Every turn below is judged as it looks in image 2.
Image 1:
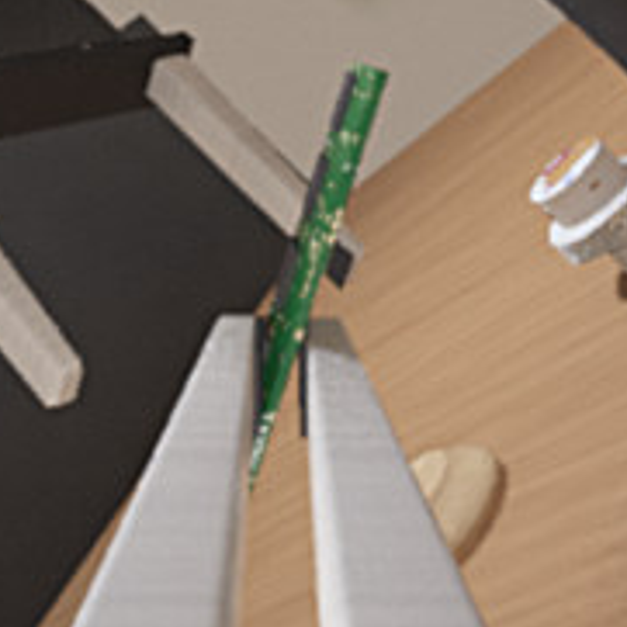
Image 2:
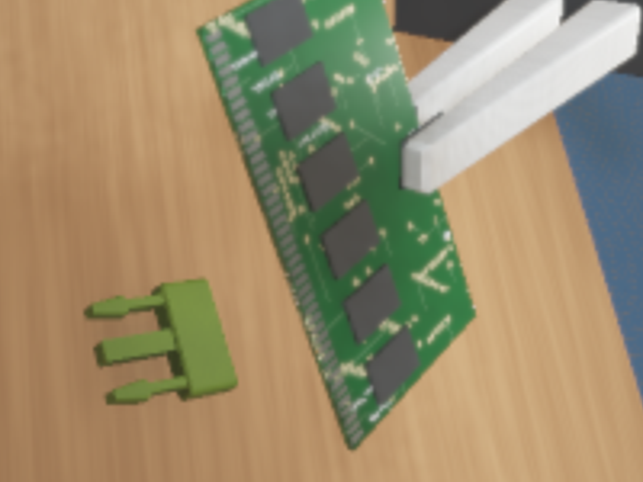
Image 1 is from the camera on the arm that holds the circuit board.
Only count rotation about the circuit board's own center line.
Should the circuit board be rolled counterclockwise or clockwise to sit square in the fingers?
Clockwise
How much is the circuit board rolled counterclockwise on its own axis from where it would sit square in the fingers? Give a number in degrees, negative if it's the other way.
18
